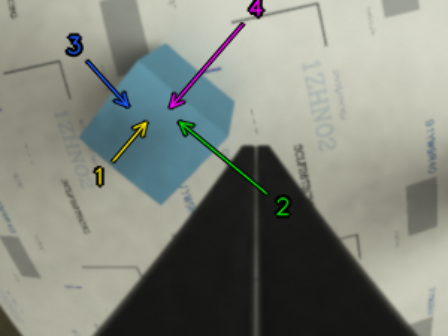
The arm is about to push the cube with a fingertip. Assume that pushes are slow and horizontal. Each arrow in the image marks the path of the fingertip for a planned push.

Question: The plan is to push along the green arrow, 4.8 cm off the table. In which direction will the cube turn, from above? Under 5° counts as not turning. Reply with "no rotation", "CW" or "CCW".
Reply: CCW
